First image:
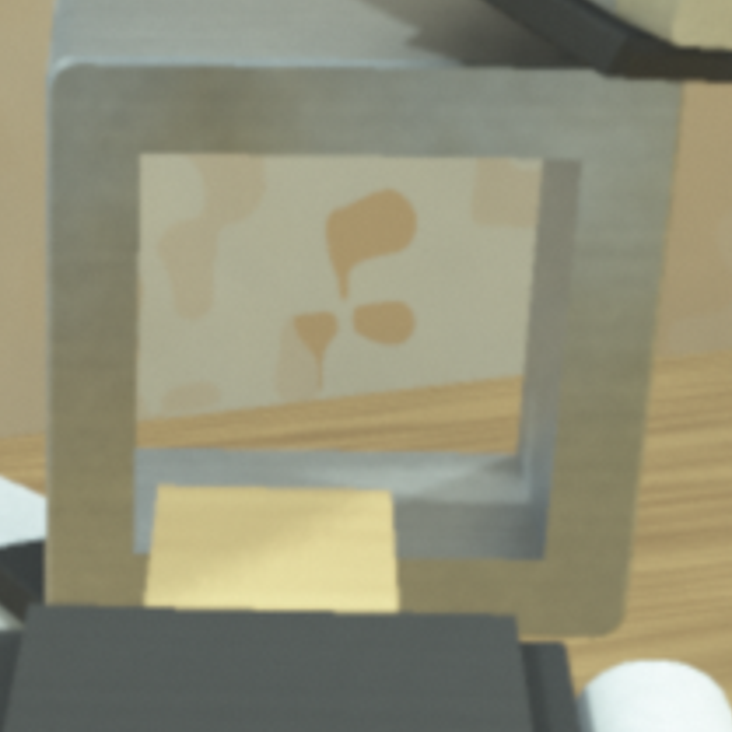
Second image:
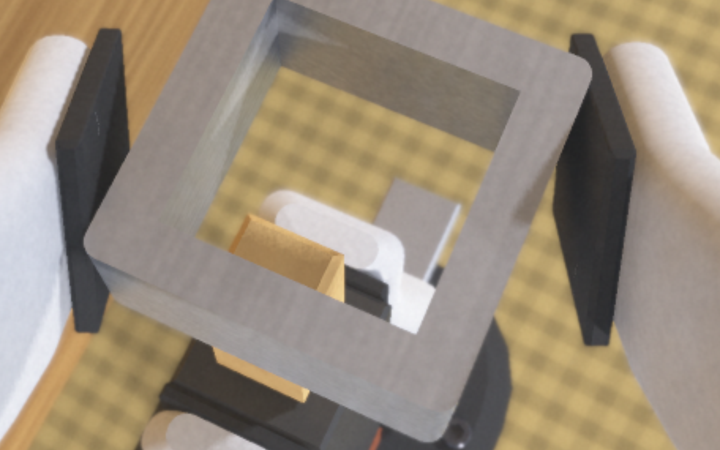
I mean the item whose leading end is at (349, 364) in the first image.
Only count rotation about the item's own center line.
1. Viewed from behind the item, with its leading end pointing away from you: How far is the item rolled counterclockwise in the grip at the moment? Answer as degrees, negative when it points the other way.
-23
